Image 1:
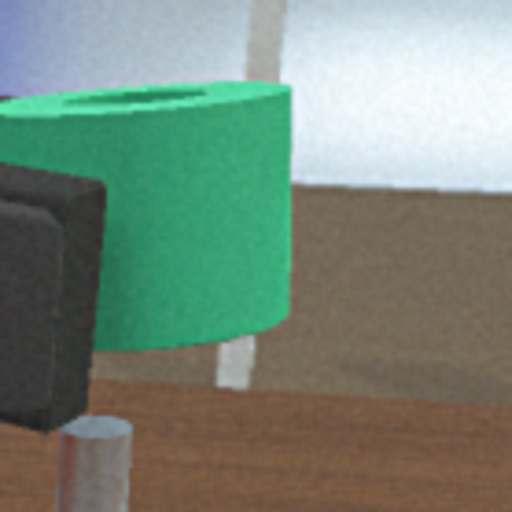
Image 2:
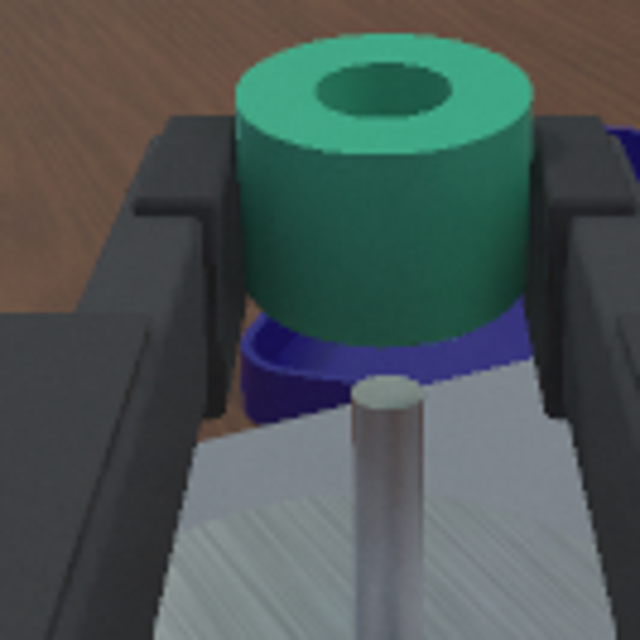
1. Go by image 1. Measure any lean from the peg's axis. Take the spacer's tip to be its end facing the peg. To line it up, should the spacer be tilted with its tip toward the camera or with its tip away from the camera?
Tilt it 3° with its tip away from the camera.

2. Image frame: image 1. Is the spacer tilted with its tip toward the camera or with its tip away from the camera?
It's tilted 3° with its tip toward the camera.

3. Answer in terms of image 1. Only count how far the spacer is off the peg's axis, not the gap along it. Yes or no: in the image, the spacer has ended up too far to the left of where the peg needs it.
No

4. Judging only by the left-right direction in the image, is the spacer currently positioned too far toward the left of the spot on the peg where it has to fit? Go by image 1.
No

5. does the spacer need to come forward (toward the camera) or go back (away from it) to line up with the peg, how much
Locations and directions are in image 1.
back, 2 mm

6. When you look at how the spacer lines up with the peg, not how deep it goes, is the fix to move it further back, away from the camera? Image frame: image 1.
Yes

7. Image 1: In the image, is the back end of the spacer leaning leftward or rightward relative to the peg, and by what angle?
Leftward, 5°

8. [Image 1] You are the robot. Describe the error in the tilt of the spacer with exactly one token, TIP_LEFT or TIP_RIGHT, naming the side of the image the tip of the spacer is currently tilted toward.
TIP_RIGHT
